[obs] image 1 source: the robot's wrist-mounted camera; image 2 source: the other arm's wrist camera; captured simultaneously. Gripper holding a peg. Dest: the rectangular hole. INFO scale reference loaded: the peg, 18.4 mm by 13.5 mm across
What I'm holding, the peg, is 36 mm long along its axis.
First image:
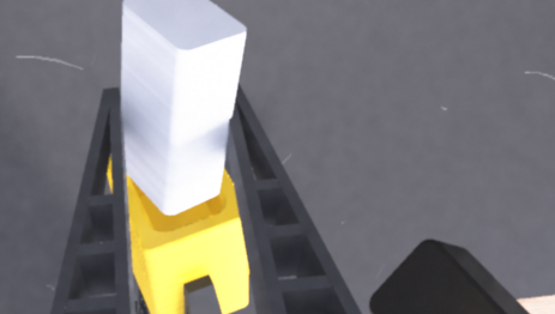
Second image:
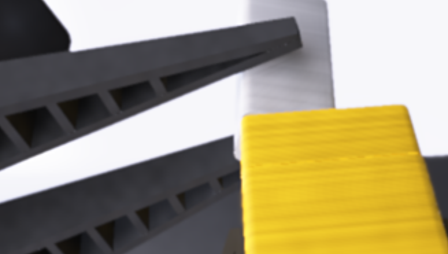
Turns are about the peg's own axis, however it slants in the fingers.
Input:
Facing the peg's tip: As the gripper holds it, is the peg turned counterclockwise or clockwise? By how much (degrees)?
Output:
clockwise, 30°
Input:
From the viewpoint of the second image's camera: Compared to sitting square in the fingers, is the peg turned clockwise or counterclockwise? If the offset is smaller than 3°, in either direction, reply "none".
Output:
clockwise
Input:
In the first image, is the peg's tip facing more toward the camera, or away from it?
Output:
away
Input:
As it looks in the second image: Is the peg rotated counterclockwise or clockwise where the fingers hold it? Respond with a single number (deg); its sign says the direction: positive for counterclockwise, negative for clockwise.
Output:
-30
